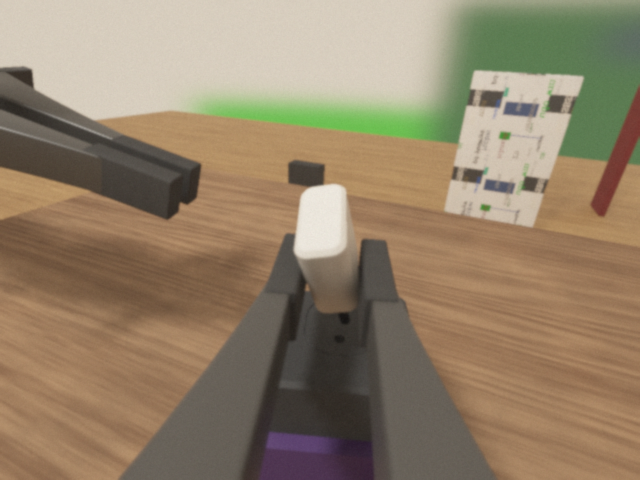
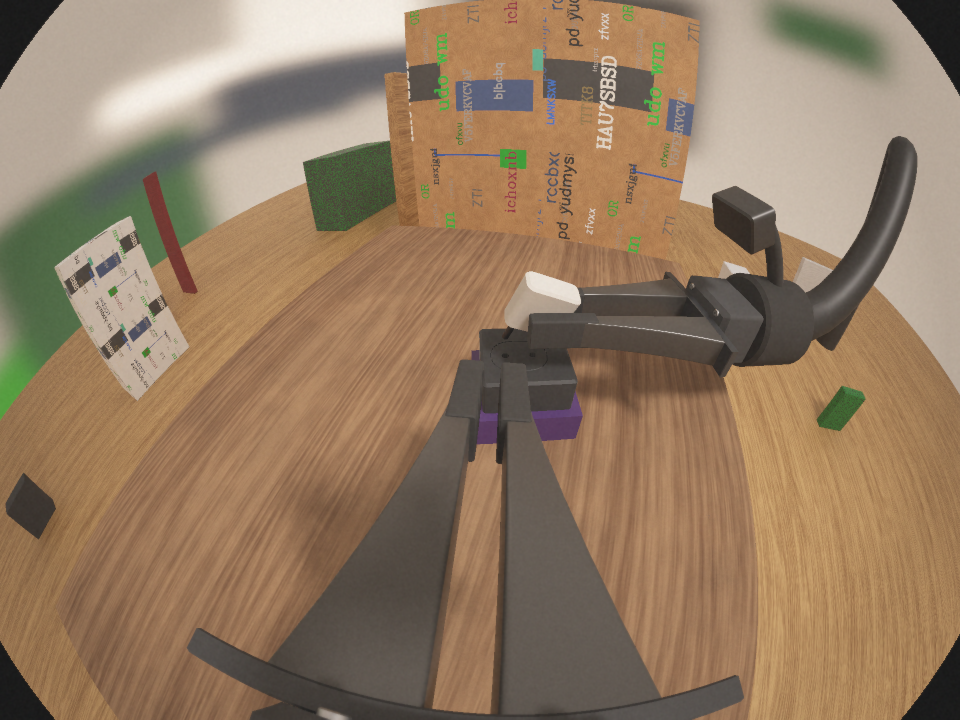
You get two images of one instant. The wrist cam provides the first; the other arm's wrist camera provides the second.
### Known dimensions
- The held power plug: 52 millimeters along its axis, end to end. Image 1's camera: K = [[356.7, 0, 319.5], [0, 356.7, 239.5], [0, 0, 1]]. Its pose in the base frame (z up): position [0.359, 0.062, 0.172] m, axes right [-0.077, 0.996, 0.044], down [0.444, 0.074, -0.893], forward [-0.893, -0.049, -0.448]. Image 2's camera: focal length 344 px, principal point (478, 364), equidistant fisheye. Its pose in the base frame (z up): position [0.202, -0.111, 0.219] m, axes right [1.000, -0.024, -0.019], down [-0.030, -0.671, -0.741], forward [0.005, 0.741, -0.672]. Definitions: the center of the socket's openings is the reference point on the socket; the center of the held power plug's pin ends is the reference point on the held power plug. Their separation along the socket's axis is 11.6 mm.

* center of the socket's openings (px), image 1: (339, 324)
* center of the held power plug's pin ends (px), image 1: (345, 301)
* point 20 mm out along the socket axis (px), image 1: (343, 287)
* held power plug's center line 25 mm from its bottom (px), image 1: (335, 266)
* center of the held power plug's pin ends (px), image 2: (517, 340)
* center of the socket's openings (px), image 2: (519, 355)
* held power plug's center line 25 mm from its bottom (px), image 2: (534, 316)
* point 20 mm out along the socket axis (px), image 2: (520, 331)
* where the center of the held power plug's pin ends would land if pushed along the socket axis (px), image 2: (516, 353)
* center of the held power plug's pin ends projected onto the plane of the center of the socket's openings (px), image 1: (343, 322)

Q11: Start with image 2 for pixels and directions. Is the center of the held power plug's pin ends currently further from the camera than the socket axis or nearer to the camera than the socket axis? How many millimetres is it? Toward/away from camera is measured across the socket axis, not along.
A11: further, 1.3 mm

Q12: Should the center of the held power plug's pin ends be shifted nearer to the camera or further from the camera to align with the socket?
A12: nearer

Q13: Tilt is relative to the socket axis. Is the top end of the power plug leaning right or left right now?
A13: Right

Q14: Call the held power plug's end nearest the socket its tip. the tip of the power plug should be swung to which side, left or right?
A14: right

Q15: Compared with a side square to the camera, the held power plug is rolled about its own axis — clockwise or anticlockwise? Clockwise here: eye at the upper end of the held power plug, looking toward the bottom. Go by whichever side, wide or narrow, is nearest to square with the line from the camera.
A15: anticlockwise

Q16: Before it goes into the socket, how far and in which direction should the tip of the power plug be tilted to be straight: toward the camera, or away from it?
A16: 10.3° toward the camera

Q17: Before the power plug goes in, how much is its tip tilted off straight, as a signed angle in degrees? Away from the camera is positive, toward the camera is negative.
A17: +10.3°
